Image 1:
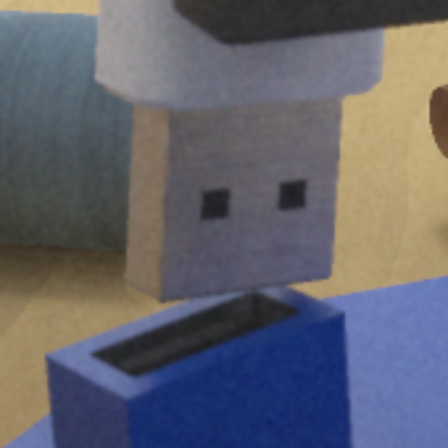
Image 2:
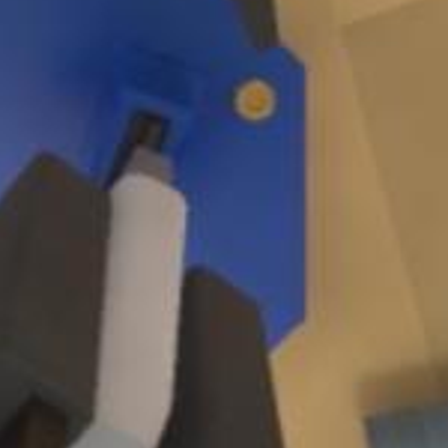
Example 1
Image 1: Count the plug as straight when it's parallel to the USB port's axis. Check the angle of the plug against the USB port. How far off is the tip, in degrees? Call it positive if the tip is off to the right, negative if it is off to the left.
-7°

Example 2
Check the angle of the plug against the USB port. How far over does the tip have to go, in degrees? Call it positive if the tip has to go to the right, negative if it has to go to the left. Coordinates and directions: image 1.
+7°

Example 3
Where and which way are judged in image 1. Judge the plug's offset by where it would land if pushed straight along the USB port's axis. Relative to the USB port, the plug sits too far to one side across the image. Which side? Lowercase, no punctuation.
right

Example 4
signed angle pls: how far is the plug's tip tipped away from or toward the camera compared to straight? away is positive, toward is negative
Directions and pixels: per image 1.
-5°

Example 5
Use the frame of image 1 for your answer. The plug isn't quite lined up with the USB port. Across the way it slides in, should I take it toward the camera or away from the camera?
toward

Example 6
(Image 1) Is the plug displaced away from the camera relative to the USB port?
Yes
